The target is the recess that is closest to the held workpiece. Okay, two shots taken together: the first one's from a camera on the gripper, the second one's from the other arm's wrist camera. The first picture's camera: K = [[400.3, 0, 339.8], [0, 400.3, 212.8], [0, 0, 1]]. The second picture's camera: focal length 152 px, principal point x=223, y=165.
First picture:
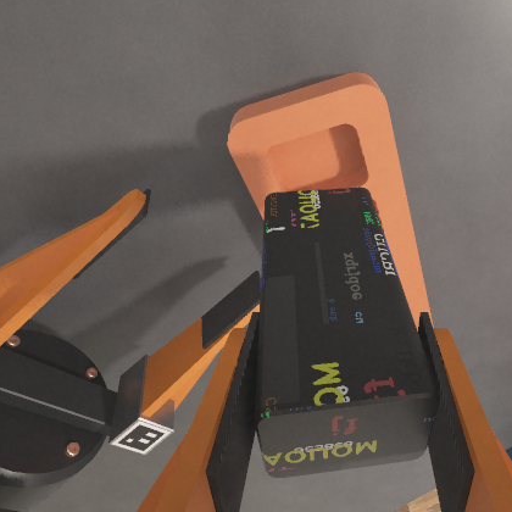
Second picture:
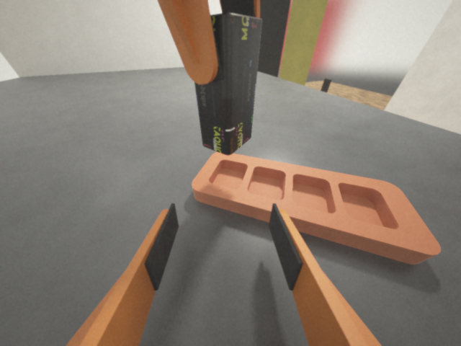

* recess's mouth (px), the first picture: x=319, y=167
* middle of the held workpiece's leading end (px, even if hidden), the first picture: x=318, y=222
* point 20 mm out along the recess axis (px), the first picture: x=324, y=197
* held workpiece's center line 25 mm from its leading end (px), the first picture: x=327, y=283
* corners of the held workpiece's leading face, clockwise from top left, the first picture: x=265, y=193, x=369, y=187, x=365, y=247, x=272, y=254
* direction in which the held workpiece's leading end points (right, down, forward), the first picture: [-0.13, -0.58, 0.80]
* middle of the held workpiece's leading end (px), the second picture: x=227, y=141
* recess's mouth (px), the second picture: x=229, y=172
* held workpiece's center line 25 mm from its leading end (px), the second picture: x=227, y=104
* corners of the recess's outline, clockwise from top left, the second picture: x=221, y=158, x=248, y=164, x=238, y=190, x=206, y=182
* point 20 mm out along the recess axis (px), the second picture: x=229, y=153
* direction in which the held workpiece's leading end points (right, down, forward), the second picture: [0.03, 0.78, 0.63]
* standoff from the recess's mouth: 32 mm
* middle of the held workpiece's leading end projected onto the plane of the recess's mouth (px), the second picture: x=228, y=174
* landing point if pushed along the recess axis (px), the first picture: x=311, y=169

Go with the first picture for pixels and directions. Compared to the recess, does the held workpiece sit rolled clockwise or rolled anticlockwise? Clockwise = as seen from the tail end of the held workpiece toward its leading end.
clockwise

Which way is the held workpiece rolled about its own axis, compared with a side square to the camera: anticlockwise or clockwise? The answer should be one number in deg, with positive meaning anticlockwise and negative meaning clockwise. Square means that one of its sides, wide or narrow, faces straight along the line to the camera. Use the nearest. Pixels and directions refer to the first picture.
-5

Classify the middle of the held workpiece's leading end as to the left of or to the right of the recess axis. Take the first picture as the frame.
left

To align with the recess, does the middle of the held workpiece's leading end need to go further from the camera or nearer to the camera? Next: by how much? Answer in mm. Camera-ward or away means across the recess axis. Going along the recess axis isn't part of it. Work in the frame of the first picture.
0 mm

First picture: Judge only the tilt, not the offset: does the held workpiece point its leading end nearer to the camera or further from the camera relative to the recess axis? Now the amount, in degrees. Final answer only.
0°

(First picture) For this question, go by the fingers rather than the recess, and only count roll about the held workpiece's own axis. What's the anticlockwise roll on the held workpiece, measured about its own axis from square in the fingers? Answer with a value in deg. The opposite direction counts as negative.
-1

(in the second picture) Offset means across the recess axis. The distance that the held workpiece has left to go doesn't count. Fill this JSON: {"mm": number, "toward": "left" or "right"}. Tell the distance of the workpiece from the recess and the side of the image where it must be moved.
{"mm": 1, "toward": "right"}
